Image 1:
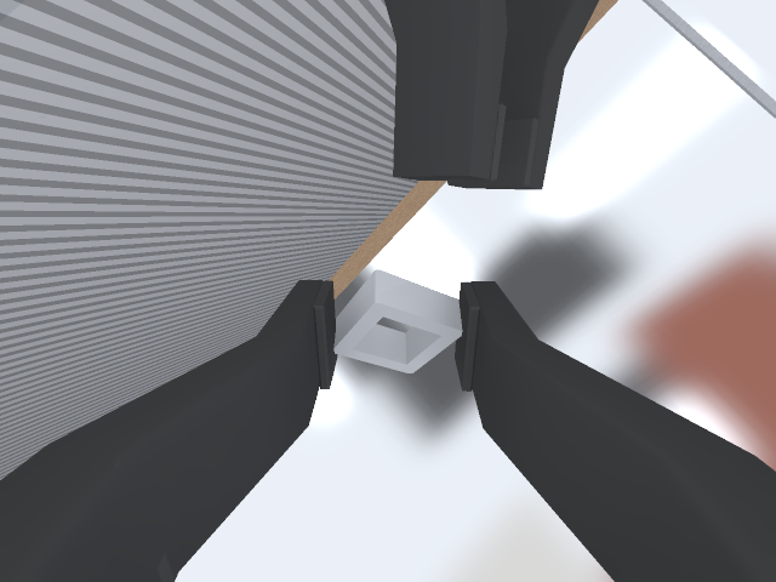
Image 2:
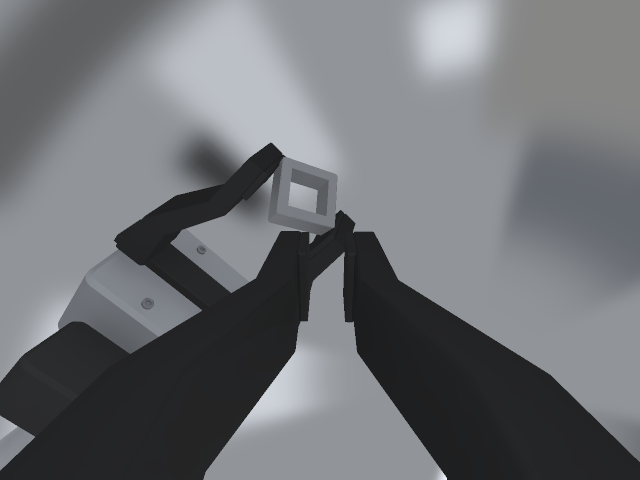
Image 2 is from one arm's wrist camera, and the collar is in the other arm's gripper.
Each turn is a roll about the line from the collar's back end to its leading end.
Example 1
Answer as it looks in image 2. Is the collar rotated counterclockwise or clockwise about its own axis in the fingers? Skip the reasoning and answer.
Counterclockwise

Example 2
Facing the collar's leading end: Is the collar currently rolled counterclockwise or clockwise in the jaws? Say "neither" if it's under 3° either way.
Counterclockwise

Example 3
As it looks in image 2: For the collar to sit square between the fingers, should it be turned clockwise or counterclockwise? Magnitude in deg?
Clockwise, 30°

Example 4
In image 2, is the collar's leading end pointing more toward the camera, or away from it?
Toward
